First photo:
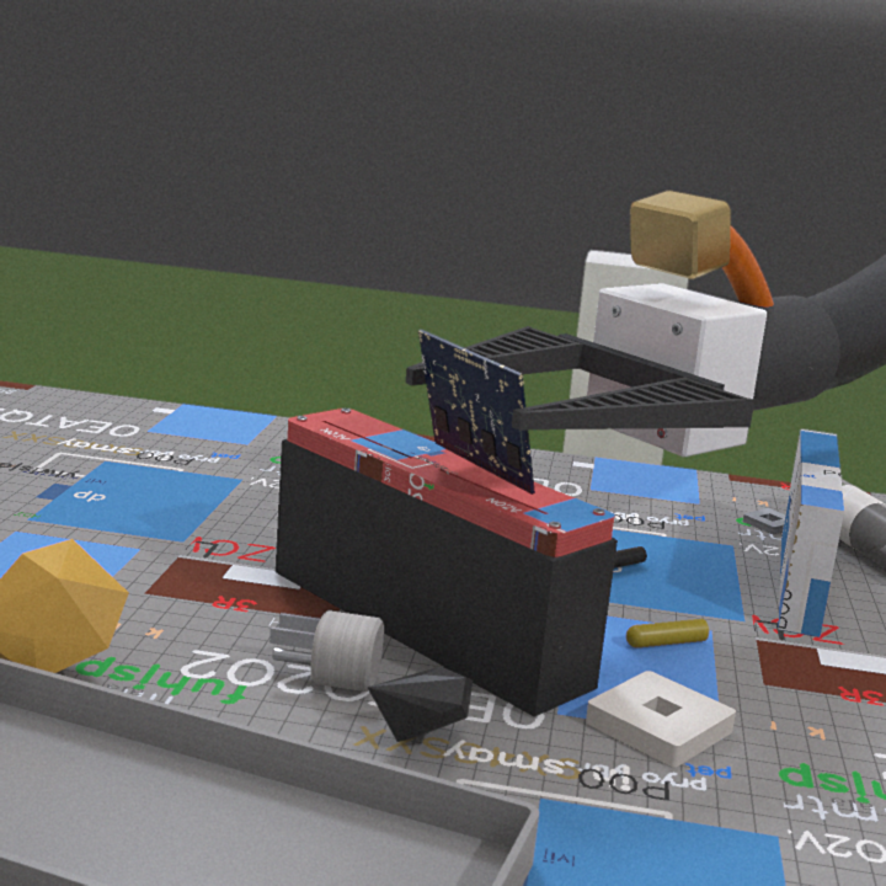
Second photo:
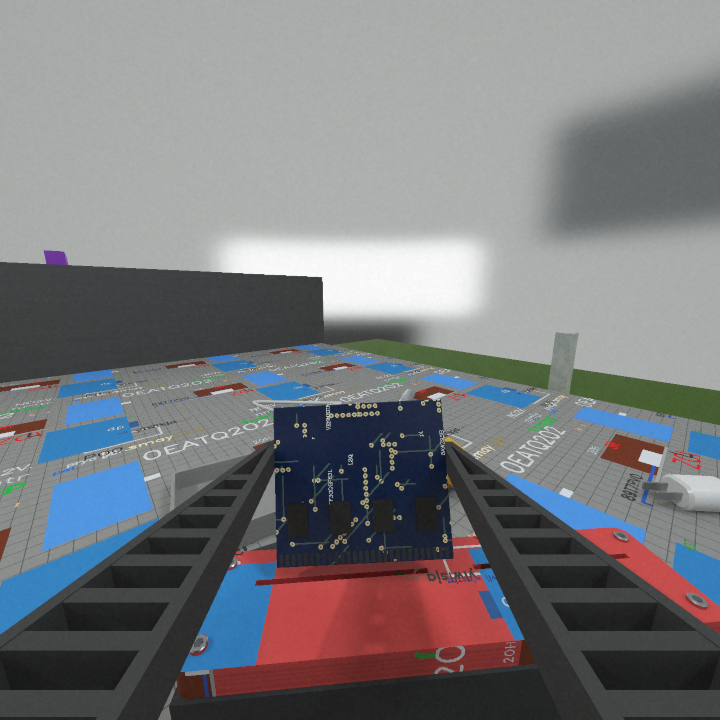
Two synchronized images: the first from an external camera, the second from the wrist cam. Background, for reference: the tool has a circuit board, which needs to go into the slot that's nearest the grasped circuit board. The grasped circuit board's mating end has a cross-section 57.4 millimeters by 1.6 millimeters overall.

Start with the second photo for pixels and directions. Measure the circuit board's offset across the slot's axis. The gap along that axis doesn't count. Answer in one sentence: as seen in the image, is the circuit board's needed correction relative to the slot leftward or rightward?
Its needed correction is leftward.
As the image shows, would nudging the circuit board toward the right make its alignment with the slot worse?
Yes
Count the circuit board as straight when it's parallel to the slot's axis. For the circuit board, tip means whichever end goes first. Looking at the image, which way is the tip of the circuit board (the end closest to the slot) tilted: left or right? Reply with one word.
right
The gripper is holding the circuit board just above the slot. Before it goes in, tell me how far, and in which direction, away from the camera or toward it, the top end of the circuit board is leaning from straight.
18 degrees, away from the camera
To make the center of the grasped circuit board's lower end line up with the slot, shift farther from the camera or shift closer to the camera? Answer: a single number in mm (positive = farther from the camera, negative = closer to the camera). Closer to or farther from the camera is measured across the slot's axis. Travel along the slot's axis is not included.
1.3
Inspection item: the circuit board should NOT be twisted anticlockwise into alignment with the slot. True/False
False
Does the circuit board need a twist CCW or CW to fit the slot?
It needs a 5° twist CCW.
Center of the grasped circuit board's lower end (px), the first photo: (483, 467)
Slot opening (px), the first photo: (491, 490)
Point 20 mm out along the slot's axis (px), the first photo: (496, 441)
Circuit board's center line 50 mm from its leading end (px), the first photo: (468, 354)
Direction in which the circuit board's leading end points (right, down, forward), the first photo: [0.12, 0.84, 0.52]
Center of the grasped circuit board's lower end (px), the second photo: (365, 562)
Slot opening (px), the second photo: (343, 576)
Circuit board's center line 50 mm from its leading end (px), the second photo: (357, 407)
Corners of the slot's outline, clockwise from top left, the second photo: (257, 580), (425, 568), (427, 573), (256, 585)
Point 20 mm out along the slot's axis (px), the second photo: (342, 525)
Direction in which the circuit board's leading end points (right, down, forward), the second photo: [0.05, 0.99, -0.10]
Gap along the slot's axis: 7.0 mm
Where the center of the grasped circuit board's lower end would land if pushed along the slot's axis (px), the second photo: (365, 579)
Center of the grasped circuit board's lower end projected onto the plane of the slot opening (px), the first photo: (481, 484)
